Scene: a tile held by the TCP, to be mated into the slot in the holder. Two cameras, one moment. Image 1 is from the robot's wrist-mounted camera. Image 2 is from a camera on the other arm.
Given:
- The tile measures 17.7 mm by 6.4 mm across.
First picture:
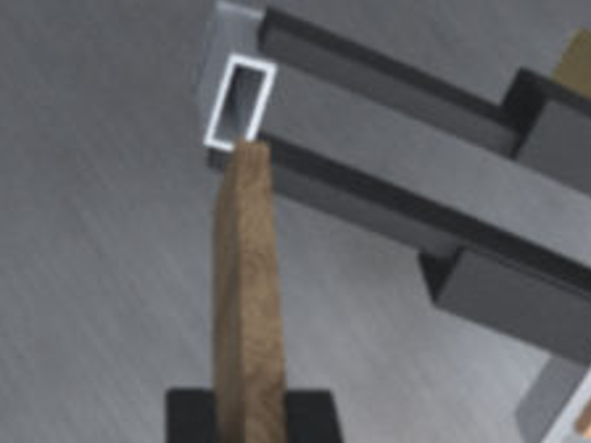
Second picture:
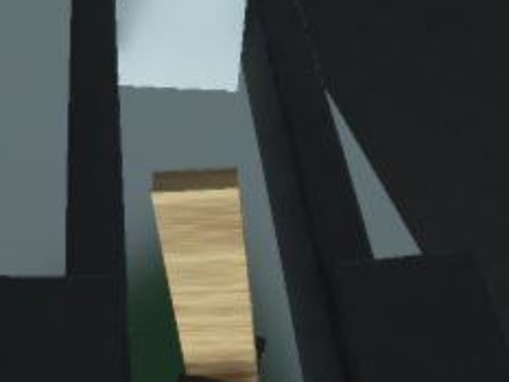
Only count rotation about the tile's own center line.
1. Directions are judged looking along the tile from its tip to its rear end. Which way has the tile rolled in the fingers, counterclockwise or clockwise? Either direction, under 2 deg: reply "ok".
Counterclockwise
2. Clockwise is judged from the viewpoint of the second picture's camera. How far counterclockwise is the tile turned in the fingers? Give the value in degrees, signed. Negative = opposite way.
+12
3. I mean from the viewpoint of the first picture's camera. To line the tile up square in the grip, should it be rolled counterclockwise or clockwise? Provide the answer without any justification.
Counterclockwise
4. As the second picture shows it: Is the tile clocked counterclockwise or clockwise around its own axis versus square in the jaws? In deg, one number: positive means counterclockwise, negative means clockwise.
+12
